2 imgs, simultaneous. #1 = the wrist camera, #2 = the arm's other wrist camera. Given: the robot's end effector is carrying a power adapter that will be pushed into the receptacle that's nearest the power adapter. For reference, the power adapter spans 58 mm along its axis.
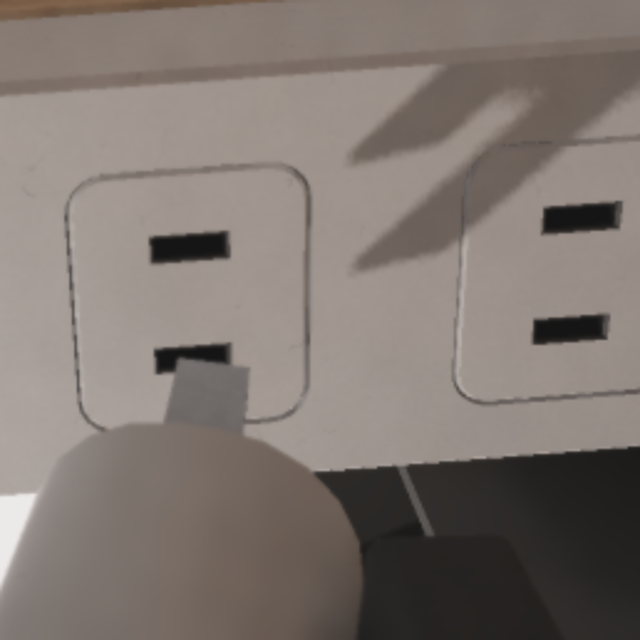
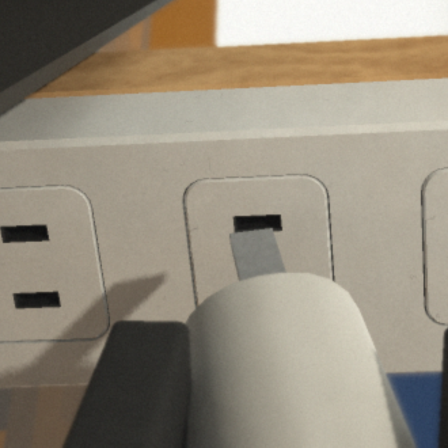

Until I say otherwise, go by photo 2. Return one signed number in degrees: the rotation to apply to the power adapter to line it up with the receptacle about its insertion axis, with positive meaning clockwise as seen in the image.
-4
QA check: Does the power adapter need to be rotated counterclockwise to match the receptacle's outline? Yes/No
Yes
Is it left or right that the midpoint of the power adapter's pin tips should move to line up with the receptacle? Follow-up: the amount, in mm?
Right, 1.1 mm
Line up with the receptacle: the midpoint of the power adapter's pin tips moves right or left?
Right
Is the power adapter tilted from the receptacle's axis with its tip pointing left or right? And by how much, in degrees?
Left, 15°
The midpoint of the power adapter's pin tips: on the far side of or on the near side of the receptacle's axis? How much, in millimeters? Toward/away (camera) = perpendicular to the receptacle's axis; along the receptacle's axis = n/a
Near side, 5.4 mm
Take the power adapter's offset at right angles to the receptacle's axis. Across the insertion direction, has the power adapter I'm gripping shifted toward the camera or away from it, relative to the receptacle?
It has shifted toward the camera.
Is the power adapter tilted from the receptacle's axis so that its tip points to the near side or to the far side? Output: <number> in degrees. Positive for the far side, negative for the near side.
-2
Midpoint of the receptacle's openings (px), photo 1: [191, 304]
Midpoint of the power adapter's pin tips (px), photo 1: [211, 431]
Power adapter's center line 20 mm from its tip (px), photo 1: [185, 592]
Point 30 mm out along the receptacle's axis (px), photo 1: [253, 531]
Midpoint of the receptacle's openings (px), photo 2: [260, 257]
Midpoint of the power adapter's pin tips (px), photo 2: [251, 269]
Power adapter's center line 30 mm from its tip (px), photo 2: [291, 423]
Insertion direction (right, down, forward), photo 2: [0.02, -0.29, 0.96]
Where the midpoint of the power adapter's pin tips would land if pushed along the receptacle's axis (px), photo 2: [259, 228]
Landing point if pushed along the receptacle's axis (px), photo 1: [191, 351]
